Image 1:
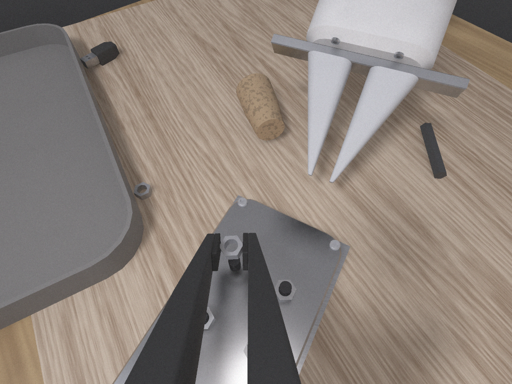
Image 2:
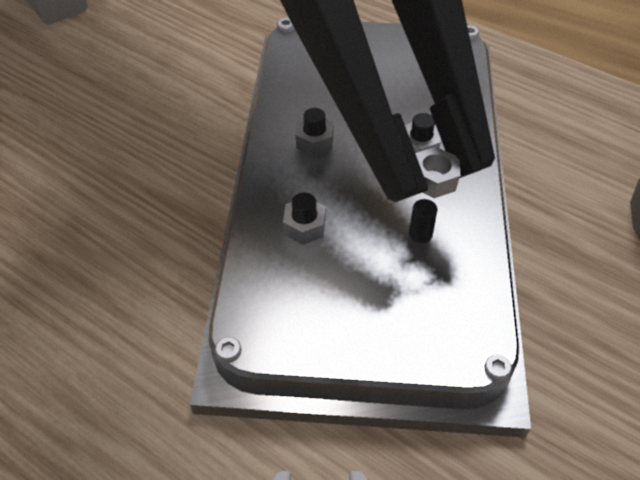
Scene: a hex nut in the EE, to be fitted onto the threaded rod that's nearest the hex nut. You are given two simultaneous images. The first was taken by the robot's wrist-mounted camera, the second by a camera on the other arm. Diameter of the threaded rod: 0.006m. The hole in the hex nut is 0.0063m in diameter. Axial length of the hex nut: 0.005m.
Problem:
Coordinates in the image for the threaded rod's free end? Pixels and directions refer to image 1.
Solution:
(234, 259)

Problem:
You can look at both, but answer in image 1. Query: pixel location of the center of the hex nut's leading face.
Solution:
(232, 249)

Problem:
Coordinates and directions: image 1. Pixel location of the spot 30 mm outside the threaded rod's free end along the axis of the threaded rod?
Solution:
(228, 234)

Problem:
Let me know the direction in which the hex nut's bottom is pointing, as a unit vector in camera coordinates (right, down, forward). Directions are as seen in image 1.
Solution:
[0.07, 0.53, 0.85]

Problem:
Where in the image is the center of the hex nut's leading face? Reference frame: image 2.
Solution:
(433, 181)

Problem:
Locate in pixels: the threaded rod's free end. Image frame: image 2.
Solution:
(425, 207)

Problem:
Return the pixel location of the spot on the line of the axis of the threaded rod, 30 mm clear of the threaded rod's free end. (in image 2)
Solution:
(441, 108)

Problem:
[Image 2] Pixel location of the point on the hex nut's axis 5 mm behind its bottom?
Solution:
(437, 164)

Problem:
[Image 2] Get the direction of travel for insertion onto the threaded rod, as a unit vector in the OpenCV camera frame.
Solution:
[0.01, 0.62, 0.79]

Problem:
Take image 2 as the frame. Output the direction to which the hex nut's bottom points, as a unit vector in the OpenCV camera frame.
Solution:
[-0.04, 0.64, 0.77]

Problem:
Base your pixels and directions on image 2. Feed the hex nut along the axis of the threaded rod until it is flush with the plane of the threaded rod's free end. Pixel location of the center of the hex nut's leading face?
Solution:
(427, 211)

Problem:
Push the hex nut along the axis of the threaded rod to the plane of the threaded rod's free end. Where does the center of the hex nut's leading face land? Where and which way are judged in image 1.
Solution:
(234, 257)

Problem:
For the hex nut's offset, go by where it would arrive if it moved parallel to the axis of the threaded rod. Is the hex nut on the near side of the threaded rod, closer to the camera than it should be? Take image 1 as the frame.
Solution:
No

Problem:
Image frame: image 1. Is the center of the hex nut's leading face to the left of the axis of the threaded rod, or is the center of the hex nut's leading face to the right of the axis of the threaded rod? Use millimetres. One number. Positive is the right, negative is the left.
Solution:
0

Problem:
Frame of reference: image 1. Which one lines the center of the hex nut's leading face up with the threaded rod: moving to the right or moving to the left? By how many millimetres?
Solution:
0 mm

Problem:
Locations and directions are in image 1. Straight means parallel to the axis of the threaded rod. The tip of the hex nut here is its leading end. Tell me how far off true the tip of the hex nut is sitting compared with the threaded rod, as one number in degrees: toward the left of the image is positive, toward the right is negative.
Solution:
-3°

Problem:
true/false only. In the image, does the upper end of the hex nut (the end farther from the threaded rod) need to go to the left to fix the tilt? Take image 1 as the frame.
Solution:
false

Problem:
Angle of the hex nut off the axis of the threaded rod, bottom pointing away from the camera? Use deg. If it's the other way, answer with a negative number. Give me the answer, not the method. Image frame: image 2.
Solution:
-2

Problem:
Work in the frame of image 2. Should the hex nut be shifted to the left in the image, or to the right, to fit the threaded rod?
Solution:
It should be shifted to the left.

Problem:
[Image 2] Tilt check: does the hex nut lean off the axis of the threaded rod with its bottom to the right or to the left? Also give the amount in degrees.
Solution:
3° left
